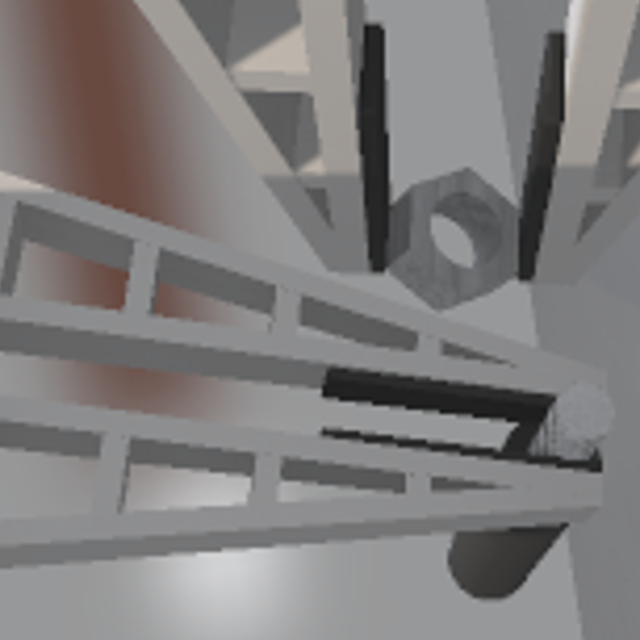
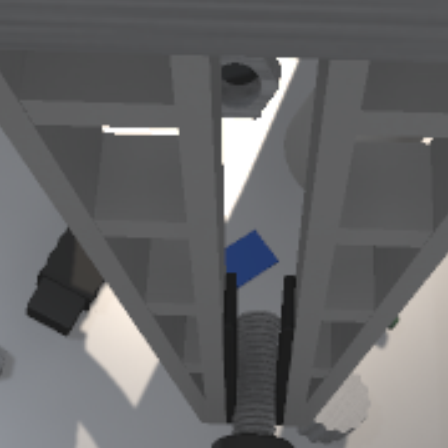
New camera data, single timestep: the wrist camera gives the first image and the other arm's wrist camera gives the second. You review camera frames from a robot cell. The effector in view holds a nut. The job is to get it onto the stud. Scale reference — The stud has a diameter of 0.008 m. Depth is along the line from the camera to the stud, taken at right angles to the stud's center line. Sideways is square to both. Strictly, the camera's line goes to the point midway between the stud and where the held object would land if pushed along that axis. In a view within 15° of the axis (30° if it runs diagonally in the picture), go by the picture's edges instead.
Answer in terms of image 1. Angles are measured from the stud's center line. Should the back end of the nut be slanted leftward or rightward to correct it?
It should be slanted leftward.
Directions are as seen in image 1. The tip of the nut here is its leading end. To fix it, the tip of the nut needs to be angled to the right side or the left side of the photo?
It needs to be angled to the right side.
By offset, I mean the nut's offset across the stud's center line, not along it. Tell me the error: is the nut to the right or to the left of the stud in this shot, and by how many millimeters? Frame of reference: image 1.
To the left, 23.5 millimeters
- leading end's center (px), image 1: (439, 251)
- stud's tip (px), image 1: (586, 409)
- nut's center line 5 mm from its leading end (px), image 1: (459, 235)
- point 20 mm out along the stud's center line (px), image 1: (621, 355)
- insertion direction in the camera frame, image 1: [-0.08, 0.39, 0.92]
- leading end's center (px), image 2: (236, 86)
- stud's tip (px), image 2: (258, 318)
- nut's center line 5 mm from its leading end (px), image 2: (237, 68)
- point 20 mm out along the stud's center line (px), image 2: (262, 220)
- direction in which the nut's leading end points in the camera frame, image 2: [-0.07, 0.81, -0.58]
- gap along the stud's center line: 31.5 mm
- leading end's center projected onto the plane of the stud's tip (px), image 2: (227, 255)
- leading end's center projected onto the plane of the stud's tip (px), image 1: (411, 350)
